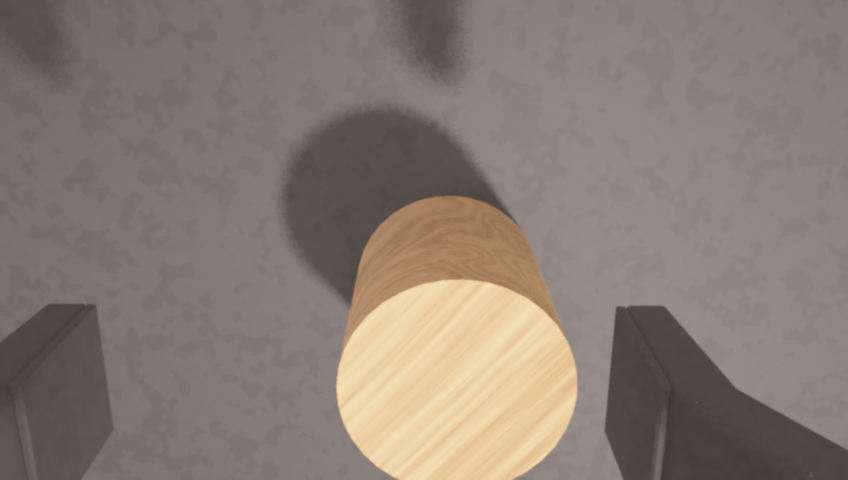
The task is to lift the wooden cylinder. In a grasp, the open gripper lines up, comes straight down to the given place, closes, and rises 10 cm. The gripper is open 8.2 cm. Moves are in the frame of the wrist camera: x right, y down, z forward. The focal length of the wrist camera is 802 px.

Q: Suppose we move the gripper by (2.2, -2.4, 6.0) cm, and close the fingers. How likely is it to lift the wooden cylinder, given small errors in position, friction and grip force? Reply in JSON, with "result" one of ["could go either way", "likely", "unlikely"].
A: {"result": "unlikely"}
